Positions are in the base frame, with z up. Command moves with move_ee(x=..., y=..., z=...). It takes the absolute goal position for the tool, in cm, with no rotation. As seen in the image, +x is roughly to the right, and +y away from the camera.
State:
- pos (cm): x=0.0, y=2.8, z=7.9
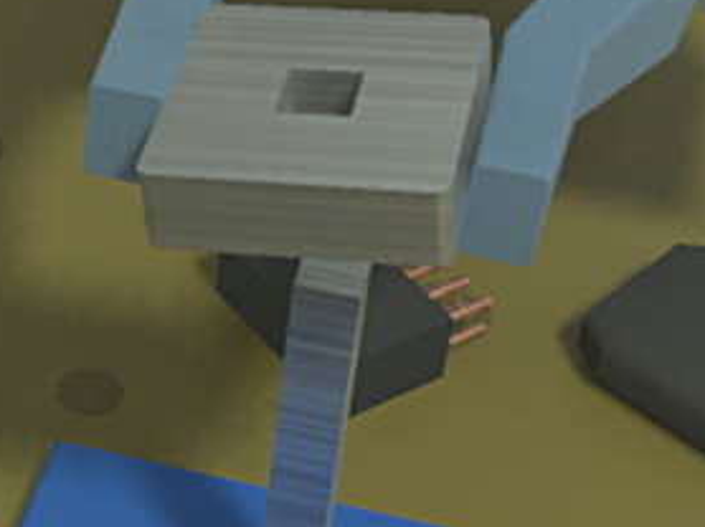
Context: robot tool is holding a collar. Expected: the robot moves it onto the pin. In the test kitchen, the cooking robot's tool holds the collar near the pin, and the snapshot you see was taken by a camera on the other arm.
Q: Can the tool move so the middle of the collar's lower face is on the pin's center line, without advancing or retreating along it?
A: move_ee(x=0.2, y=2.9, z=7.9)
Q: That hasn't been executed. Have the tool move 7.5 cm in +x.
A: move_ee(x=7.5, y=2.8, z=7.9)
